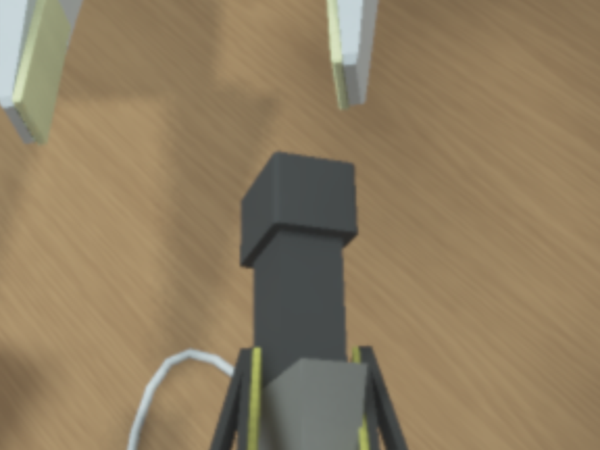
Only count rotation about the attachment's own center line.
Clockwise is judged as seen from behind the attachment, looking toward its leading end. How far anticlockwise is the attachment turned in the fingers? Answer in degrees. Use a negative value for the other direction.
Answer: -20
